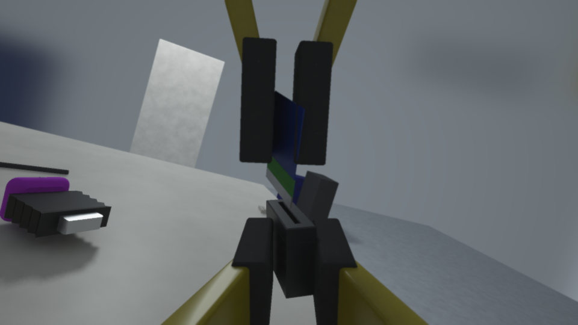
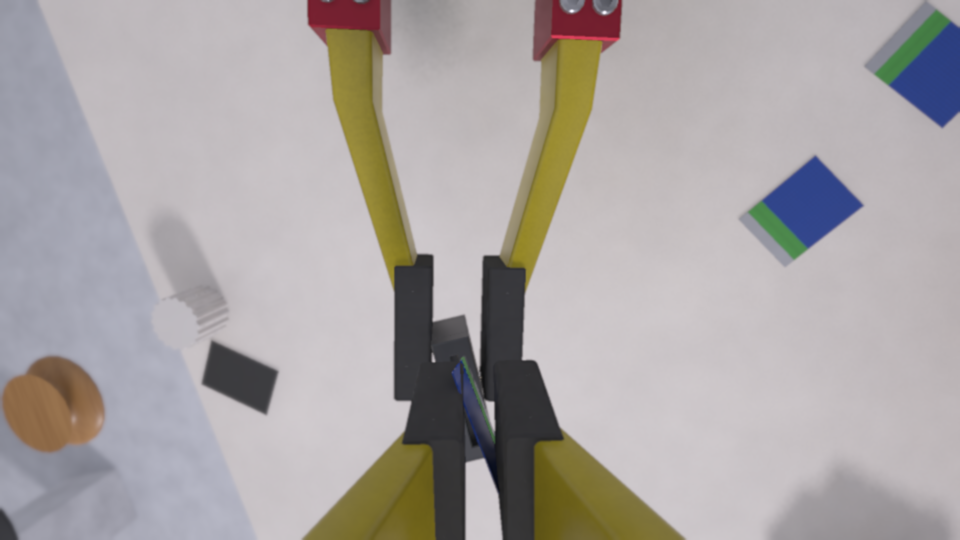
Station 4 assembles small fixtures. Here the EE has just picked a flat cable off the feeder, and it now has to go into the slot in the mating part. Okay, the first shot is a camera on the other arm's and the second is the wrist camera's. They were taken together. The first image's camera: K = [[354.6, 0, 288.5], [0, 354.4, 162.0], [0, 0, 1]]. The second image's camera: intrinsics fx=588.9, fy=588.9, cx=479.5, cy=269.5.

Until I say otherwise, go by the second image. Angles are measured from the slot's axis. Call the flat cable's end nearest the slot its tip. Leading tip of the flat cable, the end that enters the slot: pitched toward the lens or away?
Away
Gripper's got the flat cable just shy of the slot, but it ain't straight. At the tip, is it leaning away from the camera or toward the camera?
Away
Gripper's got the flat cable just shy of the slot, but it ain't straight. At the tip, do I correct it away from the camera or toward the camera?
Toward
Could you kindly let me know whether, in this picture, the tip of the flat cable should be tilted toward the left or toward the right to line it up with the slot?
The tip should be tilted toward the left.
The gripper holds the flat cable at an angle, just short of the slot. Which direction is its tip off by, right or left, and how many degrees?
Right, 5 degrees
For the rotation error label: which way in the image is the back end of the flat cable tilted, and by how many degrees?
Left, 5°
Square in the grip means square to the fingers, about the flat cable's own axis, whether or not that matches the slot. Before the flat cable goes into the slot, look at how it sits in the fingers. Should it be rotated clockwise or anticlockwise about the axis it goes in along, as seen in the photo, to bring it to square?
It should be rotated clockwise.
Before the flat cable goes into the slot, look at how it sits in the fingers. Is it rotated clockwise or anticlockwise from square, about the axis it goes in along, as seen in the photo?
It's rotated anticlockwise from square.
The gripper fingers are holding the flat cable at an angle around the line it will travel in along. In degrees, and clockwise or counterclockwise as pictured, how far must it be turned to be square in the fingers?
20 degrees, clockwise
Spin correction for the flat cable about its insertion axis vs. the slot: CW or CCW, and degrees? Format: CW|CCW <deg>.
CW 8
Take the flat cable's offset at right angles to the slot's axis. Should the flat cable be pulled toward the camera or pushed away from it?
pushed
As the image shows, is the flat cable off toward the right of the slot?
Yes
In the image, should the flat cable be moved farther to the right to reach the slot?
No
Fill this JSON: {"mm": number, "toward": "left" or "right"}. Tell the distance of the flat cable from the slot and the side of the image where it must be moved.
{"mm": 4, "toward": "left"}
